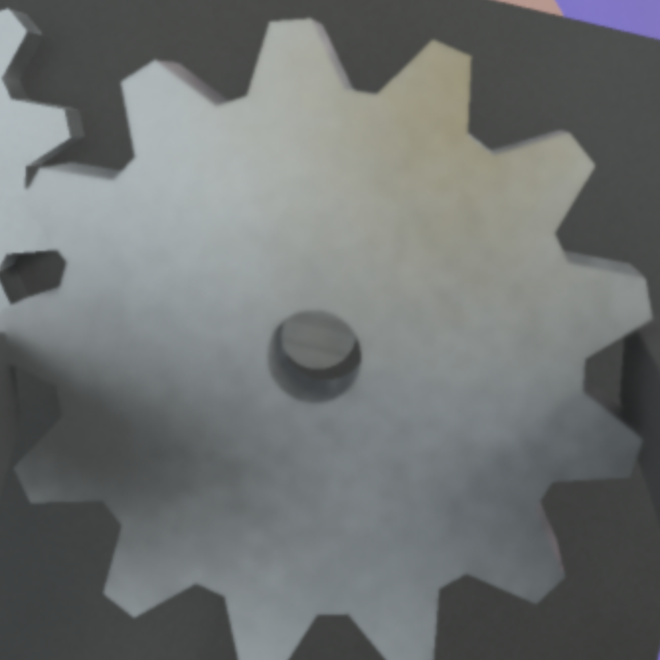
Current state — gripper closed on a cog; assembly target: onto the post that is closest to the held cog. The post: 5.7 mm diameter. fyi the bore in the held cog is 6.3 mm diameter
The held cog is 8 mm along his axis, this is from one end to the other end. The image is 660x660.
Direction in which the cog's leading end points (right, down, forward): [0.10, -0.11, 0.99]
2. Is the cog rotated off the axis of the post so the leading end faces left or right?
Right
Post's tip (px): [317, 330]
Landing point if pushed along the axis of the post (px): [325, 330]
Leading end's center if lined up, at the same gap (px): [317, 337]
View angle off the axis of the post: 8.8°
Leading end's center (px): [325, 336]
